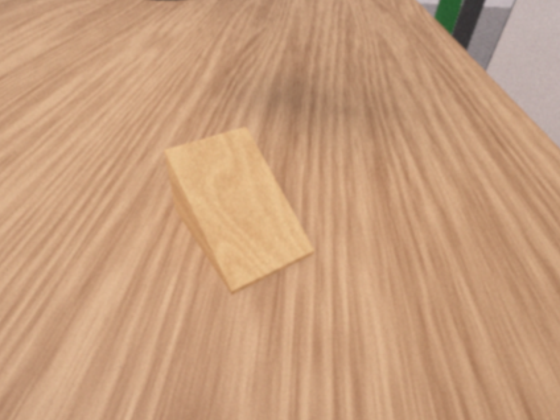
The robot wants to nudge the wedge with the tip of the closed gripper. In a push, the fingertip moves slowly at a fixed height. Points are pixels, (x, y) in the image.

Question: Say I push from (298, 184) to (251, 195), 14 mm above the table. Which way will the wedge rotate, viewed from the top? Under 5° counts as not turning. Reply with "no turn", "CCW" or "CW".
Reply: no turn
